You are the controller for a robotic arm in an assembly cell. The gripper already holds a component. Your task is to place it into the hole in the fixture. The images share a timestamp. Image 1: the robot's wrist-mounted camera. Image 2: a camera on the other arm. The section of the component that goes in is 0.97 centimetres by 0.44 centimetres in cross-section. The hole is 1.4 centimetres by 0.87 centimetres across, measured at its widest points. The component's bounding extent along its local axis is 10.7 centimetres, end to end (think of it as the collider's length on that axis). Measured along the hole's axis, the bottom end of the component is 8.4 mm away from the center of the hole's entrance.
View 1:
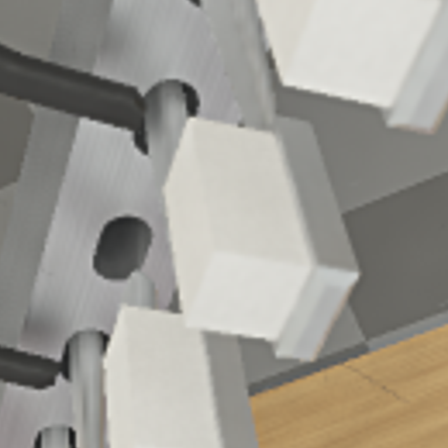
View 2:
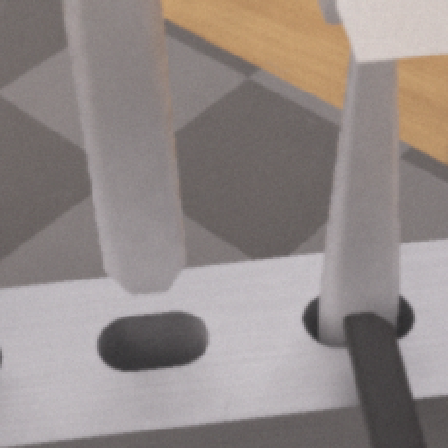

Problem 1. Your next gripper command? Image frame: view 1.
Twist the component 3° counterclockwise, as seen from its rear end. Then guide it straight in.
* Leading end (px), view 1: (134, 284)
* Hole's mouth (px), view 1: (122, 249)
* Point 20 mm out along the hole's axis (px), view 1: (130, 331)
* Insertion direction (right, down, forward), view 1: [-0.09, -0.69, 0.72]
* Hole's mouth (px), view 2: (153, 340)
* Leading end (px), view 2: (148, 285)
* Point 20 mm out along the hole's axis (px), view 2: (141, 227)
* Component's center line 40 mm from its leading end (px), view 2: (114, 19)
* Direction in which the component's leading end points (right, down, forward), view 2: [0.08, 0.79, 0.61]
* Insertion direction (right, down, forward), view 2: [0.06, 0.80, 0.60]
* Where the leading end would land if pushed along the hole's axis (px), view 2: (152, 330)
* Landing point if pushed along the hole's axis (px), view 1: (131, 251)
